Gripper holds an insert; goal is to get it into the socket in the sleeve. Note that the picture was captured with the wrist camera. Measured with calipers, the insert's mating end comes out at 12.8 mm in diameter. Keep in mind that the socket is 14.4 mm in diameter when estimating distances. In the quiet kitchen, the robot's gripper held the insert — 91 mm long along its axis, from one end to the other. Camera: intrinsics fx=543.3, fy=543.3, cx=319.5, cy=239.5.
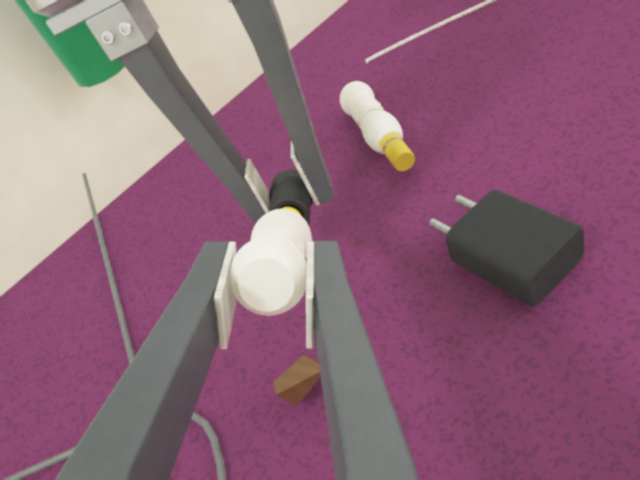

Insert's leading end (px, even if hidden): (287, 221)
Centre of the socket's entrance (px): (289, 218)
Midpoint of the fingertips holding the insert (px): (272, 265)
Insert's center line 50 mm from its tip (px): (278, 249)
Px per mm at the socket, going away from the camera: 2.0
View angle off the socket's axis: 26 degrees
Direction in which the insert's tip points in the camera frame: [0.01, -0.23, 0.97]
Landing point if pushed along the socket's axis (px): (288, 212)

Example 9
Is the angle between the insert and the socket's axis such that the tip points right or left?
Right

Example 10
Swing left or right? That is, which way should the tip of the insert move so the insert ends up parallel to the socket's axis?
Left

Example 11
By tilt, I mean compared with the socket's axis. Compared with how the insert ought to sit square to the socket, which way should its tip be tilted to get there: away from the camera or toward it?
Toward it

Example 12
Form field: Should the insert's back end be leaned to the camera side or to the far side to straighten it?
The back end should be leaned 15° to the far side.

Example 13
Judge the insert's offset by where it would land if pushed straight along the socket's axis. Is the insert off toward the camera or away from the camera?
toward the camera

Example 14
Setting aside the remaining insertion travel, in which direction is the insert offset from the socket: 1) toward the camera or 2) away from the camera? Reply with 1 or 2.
1
